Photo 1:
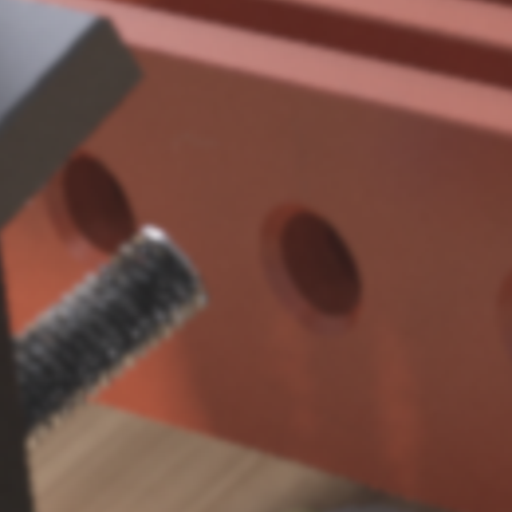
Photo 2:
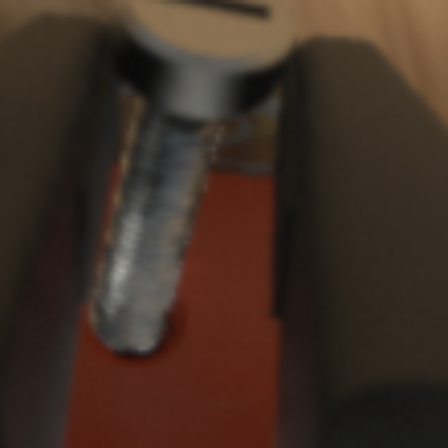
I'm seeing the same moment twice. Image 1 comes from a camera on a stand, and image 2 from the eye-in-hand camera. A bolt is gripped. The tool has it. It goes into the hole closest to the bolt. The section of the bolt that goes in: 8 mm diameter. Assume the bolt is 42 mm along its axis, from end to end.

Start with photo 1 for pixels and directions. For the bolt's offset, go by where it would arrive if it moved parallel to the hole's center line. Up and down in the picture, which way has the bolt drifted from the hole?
Up
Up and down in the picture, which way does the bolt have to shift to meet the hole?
Down
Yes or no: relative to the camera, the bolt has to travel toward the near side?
No
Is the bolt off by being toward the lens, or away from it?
Toward the lens, 2.8 mm.
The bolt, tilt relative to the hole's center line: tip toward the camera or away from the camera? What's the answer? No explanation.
toward
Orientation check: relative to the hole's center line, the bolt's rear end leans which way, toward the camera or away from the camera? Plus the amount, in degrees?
away, 17°
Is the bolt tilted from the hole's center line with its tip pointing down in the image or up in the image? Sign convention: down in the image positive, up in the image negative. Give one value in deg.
-12
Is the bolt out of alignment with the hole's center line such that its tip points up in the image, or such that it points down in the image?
up
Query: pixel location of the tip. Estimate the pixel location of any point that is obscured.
(176, 267)
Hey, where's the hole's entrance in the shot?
(310, 269)
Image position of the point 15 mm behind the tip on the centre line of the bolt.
(36, 381)
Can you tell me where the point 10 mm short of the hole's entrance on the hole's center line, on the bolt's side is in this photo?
(223, 315)
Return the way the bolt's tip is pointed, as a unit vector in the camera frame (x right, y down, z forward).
[0.67, -0.62, 0.42]
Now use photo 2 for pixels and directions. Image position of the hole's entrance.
(134, 317)
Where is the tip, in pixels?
(126, 322)
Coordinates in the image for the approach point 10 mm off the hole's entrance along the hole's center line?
(132, 284)
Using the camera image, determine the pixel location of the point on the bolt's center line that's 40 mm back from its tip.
(202, 24)
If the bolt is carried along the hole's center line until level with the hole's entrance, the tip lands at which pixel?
(130, 365)
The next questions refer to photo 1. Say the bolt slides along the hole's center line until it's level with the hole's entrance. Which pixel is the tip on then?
(299, 205)
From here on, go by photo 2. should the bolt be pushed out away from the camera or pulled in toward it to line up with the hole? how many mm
pushed out away from the camera, 5.8 mm
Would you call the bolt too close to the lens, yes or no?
Yes
